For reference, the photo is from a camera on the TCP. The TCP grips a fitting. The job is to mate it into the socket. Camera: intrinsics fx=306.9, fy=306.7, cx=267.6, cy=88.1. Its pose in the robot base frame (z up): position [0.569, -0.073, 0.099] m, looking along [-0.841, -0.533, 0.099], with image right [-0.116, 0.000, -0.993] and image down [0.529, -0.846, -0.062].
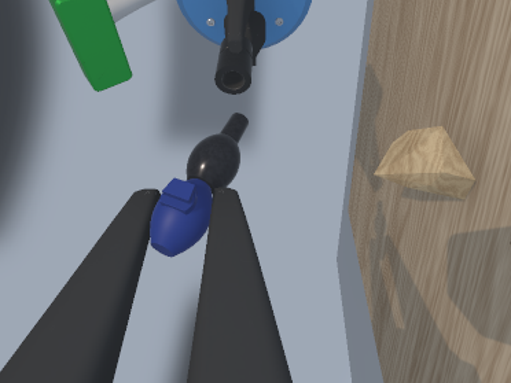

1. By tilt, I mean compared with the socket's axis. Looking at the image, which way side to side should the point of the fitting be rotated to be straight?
Left
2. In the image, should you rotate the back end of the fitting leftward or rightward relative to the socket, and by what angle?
Rightward, 21°
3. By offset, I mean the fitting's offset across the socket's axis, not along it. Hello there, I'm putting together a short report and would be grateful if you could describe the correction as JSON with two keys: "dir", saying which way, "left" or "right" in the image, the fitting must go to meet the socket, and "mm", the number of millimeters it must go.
{"dir": "left", "mm": 4}
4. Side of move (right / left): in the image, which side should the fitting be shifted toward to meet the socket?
Left
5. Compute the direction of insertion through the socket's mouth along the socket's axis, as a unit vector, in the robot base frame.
[-0.98, 0.13, 0.14]
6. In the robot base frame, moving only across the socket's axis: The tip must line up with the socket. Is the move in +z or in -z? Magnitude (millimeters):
2 mm +z
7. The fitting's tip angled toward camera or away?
toward
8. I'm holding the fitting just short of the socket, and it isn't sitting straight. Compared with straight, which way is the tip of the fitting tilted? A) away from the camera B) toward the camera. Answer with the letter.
B
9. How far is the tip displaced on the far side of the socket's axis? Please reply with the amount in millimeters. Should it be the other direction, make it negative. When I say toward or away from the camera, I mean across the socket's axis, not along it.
10
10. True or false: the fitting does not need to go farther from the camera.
True
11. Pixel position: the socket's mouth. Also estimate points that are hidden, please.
[233, 80]
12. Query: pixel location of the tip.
[240, 119]
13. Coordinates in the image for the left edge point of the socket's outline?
[222, 79]
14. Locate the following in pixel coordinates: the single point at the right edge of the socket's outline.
[244, 81]
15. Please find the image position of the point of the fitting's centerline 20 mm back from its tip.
[215, 161]
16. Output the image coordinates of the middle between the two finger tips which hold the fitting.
[187, 192]
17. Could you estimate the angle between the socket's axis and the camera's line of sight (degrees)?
38
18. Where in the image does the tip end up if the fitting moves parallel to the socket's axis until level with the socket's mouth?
[241, 101]
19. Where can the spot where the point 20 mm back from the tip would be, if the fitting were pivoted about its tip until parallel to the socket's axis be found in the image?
[237, 163]
